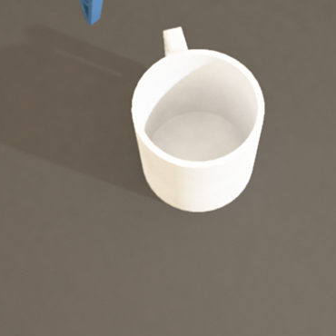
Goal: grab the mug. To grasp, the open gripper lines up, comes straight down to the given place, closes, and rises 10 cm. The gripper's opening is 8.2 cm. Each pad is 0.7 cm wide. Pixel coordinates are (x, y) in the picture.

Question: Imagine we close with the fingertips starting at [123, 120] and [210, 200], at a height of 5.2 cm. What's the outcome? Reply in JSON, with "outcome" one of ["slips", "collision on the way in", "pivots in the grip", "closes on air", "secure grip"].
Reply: {"outcome": "slips"}
